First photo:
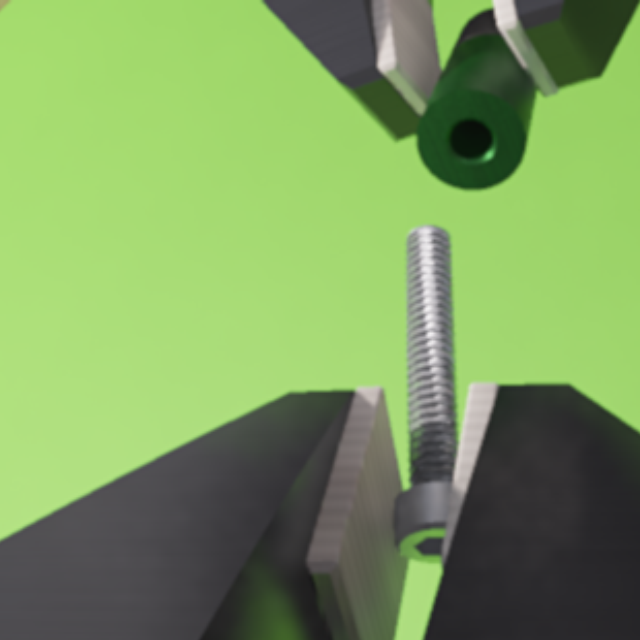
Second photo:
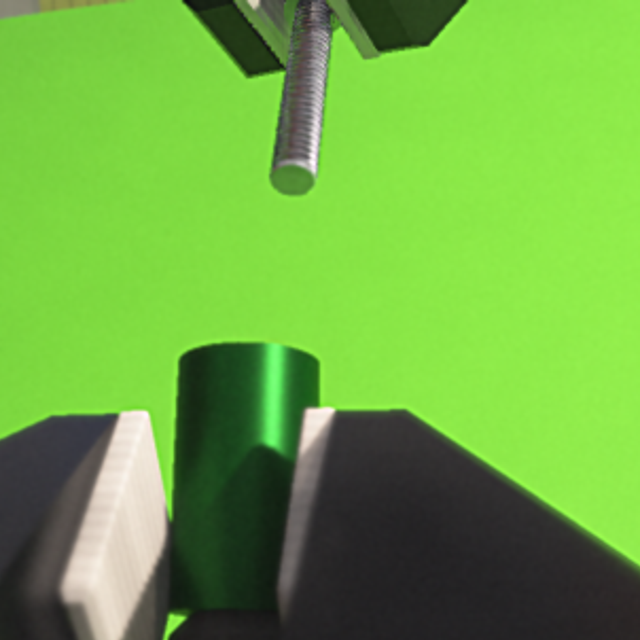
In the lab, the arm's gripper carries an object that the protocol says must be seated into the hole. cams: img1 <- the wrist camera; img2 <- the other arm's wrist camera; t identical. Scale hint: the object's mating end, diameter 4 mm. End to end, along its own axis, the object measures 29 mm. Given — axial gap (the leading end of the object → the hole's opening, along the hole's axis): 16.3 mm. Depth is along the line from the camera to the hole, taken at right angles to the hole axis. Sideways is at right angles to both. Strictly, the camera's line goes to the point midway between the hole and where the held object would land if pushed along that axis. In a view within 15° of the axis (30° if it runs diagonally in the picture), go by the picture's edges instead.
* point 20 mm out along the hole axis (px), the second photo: [261, 132]
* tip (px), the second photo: [293, 180]
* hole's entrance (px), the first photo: [471, 141]
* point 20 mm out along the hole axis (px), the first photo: [442, 232]
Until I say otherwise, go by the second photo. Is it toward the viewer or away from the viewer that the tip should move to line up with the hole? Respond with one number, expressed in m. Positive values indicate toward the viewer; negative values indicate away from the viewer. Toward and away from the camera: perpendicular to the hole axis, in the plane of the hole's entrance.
0.0013
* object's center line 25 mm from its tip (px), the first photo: [435, 494]
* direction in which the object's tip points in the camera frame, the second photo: [0.00, 0.87, -0.49]
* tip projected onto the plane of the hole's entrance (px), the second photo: [285, 369]
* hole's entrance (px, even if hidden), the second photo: [249, 363]
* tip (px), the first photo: [428, 239]
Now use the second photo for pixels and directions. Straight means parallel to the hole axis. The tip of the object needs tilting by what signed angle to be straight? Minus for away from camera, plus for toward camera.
-22°
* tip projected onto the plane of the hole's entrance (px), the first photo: [453, 164]
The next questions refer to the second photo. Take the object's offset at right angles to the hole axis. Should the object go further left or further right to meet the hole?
left
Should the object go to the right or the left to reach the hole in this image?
The left
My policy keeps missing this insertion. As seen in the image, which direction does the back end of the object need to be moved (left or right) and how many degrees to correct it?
Left, 3 degrees
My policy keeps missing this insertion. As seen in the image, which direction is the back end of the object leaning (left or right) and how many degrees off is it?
Right, 3 degrees
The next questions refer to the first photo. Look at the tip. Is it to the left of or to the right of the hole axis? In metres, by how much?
left, 0.0009 m
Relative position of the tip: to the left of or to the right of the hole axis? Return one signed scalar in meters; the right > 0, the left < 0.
-0.0009
